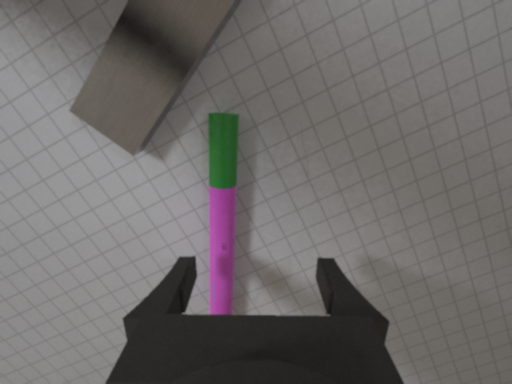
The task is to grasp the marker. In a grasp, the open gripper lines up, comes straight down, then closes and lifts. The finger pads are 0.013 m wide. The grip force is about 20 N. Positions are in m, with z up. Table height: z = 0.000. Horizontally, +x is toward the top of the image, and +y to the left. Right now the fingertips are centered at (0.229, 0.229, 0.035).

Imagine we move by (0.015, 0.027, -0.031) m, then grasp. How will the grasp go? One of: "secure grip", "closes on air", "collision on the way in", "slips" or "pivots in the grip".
secure grip

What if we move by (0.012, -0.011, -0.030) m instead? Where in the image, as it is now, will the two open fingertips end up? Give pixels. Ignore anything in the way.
(223, 221) and (326, 222)

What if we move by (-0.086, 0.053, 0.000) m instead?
(125, 377) and (225, 379)

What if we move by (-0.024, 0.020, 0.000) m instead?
(165, 301) and (278, 303)

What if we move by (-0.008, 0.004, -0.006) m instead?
(193, 271) and (306, 272)
